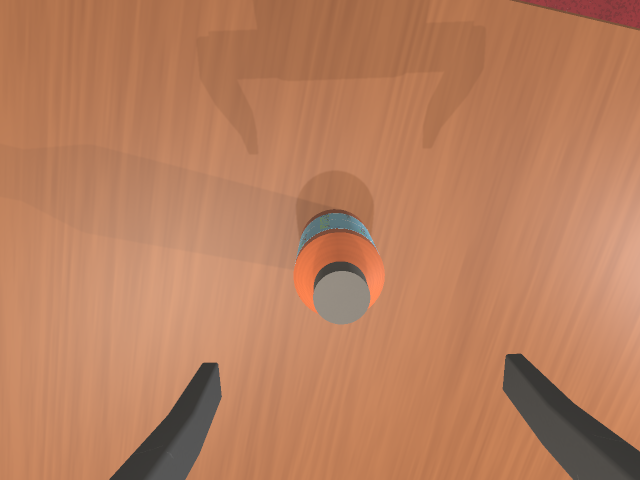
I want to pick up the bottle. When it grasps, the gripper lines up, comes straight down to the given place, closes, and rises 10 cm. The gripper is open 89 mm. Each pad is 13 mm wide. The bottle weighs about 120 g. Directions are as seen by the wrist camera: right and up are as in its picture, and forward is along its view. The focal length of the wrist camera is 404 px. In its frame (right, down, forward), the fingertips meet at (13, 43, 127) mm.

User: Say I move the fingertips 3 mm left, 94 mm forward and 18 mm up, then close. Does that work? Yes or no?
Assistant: Yes
